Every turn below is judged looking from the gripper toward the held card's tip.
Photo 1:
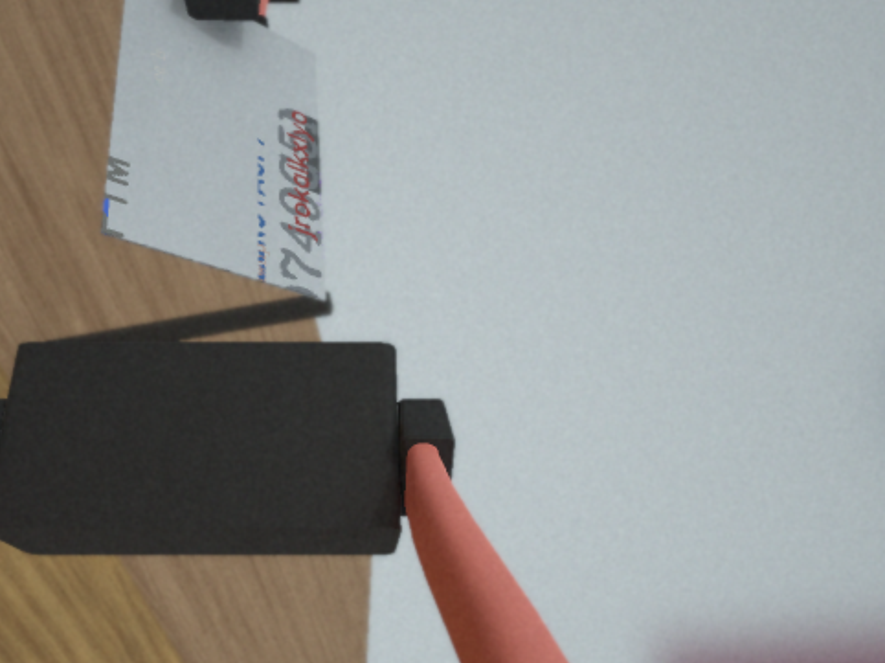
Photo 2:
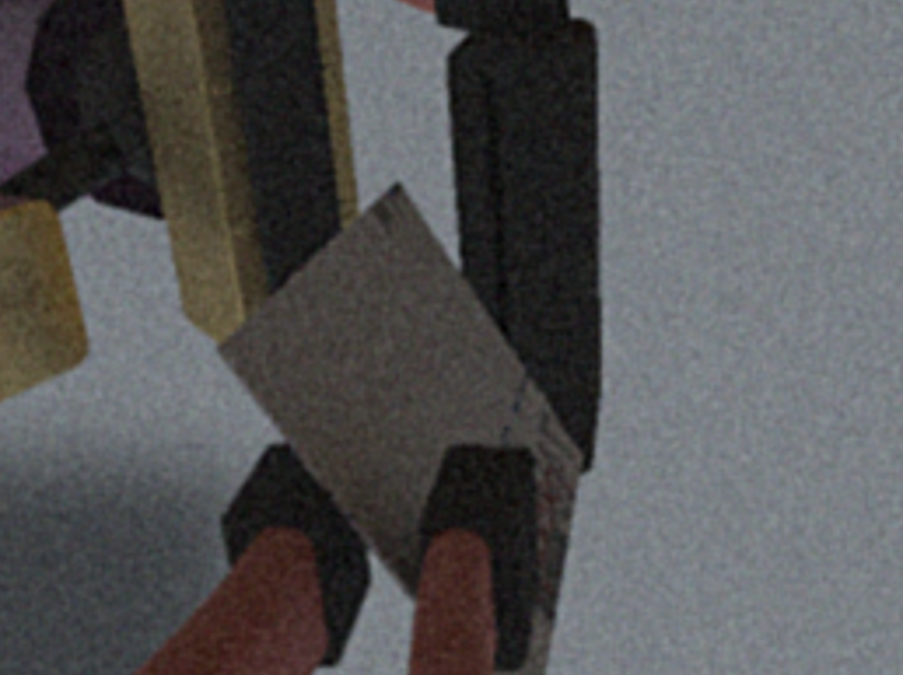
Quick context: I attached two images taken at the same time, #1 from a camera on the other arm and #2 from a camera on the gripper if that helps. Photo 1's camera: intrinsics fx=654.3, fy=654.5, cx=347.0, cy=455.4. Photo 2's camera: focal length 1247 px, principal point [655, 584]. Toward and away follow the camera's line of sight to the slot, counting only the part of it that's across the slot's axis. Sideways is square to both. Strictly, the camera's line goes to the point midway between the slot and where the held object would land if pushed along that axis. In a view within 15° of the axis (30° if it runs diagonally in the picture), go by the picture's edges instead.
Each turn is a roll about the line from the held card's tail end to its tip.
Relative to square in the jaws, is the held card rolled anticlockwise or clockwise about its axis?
Anticlockwise
